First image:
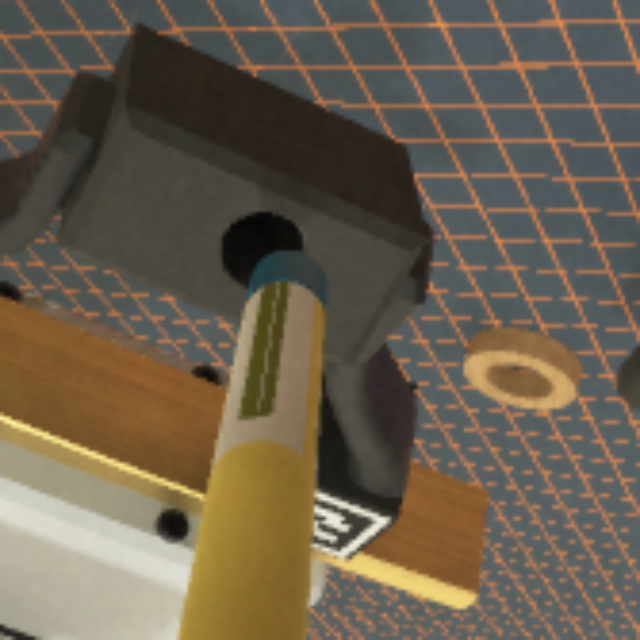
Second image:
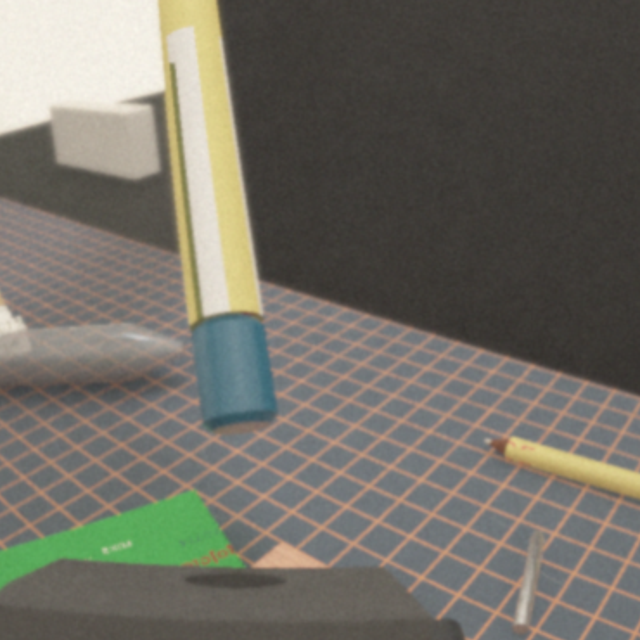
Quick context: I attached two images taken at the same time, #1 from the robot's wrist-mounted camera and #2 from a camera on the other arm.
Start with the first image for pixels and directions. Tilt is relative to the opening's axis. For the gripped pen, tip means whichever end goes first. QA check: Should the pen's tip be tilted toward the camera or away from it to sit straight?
The tip should be tilted 11.9° toward the camera.
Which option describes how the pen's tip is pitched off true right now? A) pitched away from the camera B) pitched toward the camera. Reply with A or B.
A
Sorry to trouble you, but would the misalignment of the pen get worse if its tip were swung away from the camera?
Yes
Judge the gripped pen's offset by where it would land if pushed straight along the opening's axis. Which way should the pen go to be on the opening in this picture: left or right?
left
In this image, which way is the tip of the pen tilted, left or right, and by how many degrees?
Right, 4.0 degrees
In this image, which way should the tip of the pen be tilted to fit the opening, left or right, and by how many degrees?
Left, 4.0 degrees
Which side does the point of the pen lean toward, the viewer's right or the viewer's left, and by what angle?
The viewer's right, 4.0°
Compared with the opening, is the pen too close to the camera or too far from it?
Too close
